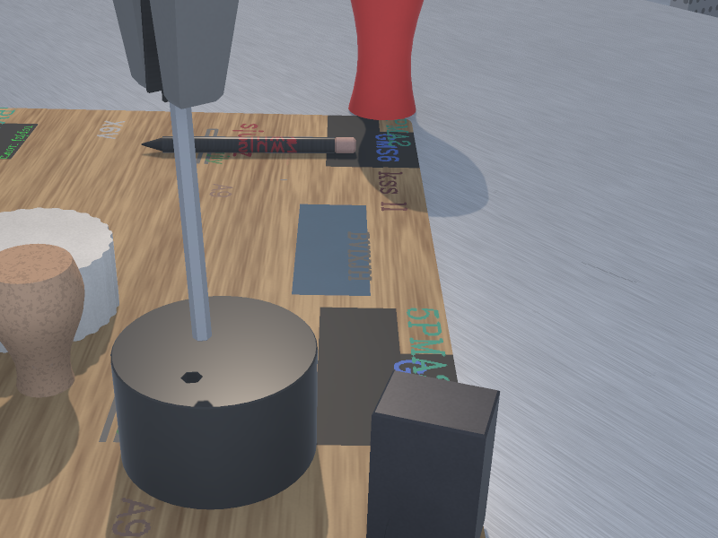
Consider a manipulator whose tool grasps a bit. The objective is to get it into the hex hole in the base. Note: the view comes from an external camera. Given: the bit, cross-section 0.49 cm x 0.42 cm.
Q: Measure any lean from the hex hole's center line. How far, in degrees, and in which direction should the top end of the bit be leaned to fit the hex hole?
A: 2° to the right

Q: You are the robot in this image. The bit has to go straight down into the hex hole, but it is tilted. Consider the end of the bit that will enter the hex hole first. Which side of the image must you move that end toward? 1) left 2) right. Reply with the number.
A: 1

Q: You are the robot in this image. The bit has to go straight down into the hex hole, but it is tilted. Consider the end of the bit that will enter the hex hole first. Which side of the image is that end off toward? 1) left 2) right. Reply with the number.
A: 2

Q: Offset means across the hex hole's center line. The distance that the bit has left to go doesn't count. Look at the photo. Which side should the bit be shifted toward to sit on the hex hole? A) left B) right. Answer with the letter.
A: A

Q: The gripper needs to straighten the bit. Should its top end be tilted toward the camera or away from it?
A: toward

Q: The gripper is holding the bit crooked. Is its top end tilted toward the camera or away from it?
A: away

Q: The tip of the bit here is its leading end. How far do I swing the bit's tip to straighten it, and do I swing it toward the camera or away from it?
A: 7°, away from the camera
